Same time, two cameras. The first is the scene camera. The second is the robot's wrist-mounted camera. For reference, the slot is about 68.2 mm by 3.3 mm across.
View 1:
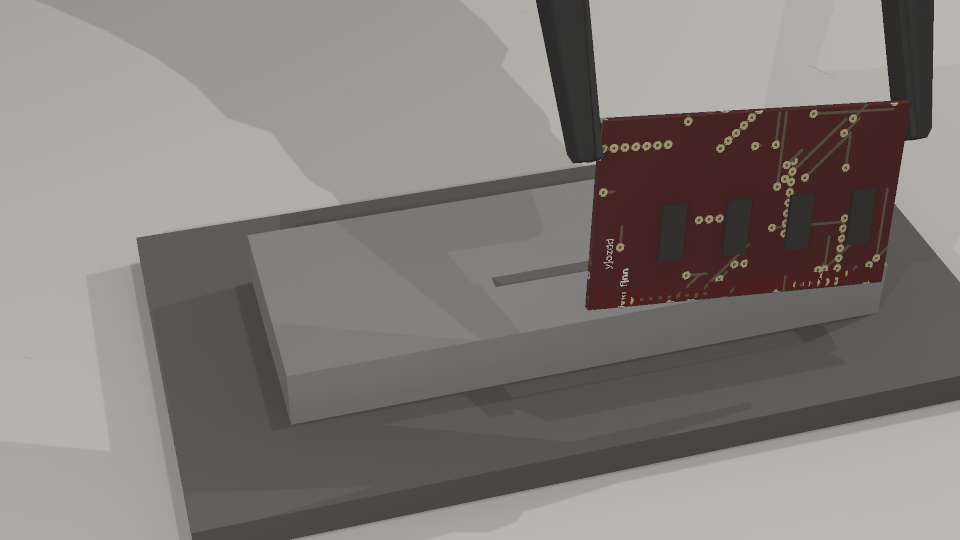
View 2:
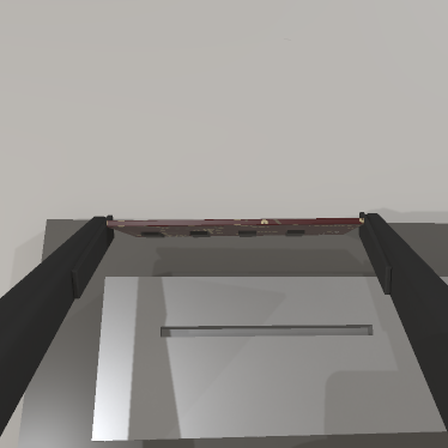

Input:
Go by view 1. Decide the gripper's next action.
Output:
Swing the grasped PCB's upper end 15 degrees nearer to the camera, pivoting on its leading end. Move the grasped PCB 21.7 mm to the left and 21.6 mm further from the camera. Then guide it straight in.
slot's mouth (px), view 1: (639, 256)
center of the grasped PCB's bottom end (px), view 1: (737, 294)
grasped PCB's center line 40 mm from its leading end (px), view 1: (759, 110)
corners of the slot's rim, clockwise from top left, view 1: (491, 277), (776, 227), (782, 236), (495, 287)
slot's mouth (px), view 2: (268, 330)
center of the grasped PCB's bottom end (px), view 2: (239, 233)
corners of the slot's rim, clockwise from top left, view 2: (160, 326), (372, 324), (373, 335), (160, 337)
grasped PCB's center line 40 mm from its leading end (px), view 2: (235, 222)
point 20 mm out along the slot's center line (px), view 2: (276, 319)
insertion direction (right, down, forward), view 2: [-0.10, 0.42, 0.90]
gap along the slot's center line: 10.3 mm
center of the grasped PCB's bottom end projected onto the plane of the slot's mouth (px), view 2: (237, 242)
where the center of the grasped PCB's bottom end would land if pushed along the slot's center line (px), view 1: (731, 332)

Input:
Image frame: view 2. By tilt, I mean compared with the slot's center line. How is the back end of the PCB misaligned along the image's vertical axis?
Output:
Tilted down

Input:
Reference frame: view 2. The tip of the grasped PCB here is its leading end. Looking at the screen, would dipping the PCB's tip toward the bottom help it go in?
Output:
Yes
